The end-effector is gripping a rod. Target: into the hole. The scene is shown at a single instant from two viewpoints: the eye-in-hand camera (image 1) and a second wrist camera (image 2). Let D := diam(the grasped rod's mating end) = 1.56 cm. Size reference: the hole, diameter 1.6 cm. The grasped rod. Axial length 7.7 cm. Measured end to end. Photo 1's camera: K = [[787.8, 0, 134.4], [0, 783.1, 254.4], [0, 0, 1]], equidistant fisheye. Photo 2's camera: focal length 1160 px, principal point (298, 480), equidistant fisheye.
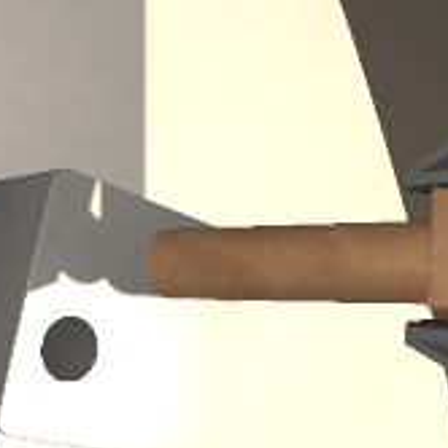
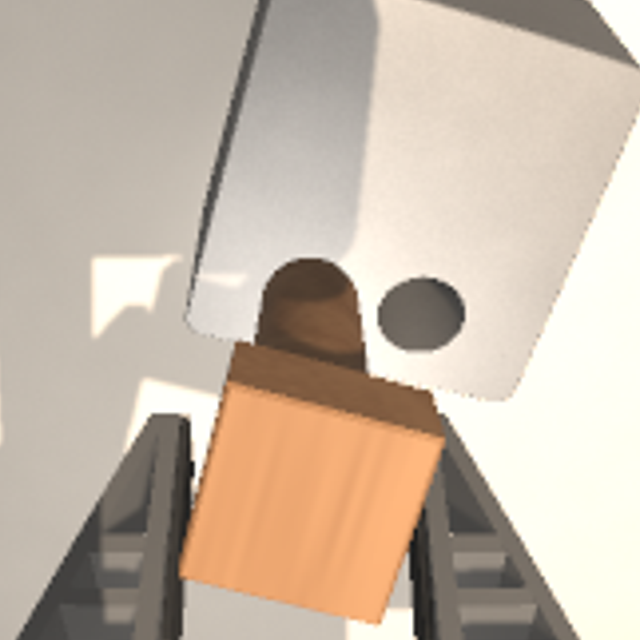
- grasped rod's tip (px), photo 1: (167, 263)
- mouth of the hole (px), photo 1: (70, 349)
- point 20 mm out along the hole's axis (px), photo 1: (119, 358)
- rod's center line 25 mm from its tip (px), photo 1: (267, 263)
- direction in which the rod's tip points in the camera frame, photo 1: [-0.79, 0.01, 0.61]
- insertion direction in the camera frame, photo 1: [-0.60, 0.00, 0.80]
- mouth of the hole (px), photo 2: (421, 315)
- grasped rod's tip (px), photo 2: (309, 305)
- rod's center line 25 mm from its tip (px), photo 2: (309, 351)
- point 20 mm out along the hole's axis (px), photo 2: (431, 378)
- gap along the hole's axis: 19 mm
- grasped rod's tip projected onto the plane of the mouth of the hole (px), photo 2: (309, 248)
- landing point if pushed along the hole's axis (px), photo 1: (117, 263)

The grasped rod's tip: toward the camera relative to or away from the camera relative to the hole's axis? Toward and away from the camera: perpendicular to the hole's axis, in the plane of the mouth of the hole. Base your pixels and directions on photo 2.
toward

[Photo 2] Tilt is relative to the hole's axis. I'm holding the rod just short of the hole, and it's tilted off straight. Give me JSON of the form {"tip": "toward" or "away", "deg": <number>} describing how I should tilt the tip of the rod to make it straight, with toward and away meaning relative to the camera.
{"tip": "toward", "deg": 15.8}

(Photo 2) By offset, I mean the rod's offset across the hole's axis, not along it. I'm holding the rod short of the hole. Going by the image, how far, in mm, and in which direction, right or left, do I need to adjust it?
19 mm, right

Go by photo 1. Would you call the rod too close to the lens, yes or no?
No

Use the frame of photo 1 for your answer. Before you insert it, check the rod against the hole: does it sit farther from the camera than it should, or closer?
Farther
